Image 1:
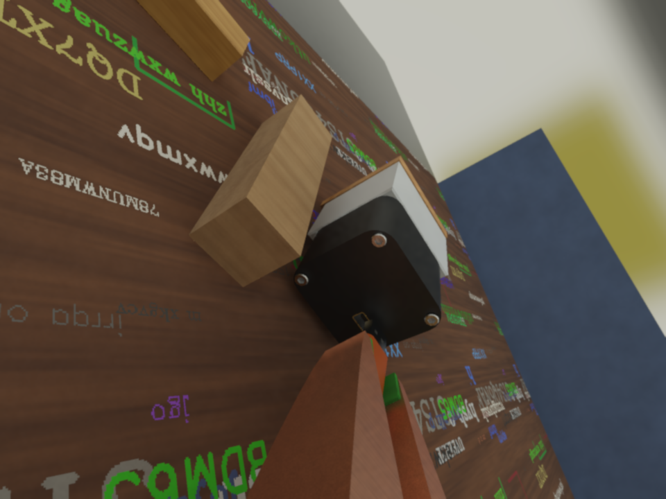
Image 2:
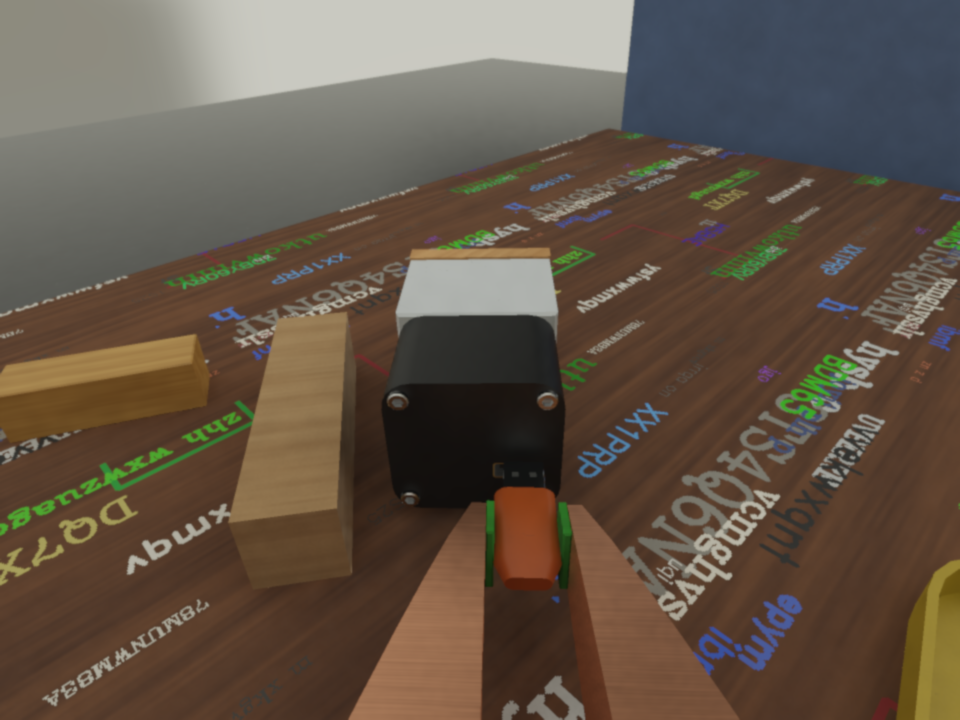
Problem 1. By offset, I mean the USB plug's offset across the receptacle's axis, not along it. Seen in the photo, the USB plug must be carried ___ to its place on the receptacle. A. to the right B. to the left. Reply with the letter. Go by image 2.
B
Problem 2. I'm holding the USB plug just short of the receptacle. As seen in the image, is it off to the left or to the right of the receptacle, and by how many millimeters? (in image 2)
To the right, 2.6 mm
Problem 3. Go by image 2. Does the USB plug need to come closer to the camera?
No.
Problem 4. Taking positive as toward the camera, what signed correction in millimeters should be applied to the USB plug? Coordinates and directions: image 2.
-4.6 mm
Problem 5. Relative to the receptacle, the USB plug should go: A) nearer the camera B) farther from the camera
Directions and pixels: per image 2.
B
